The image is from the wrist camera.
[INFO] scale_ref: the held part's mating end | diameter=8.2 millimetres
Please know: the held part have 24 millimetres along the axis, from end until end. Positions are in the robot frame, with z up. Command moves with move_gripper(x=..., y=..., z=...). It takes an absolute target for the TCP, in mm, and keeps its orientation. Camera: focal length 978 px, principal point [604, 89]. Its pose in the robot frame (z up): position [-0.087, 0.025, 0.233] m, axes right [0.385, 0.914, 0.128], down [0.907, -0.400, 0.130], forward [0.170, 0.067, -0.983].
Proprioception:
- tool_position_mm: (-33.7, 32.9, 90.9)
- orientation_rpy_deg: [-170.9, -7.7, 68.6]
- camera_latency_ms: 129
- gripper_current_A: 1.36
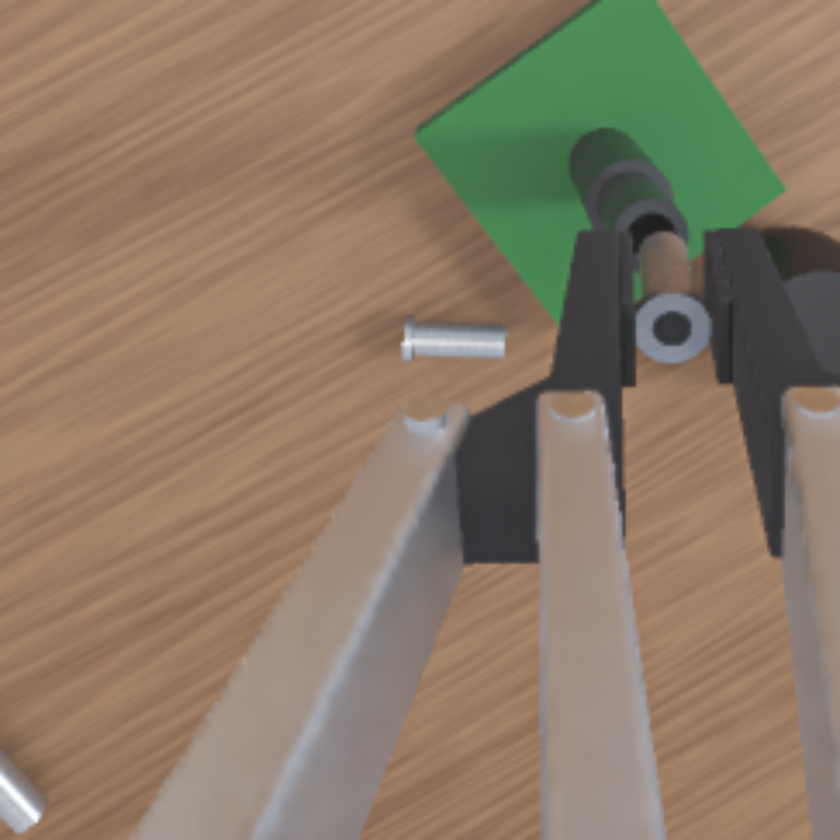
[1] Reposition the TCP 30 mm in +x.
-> move_gripper(x=-3.7, y=32.9, z=90.9)
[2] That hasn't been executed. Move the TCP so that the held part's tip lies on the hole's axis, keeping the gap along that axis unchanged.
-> move_gripper(x=-36.0, y=32.4, z=90.9)
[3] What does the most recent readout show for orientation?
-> [-170.9, -7.7, 68.6]
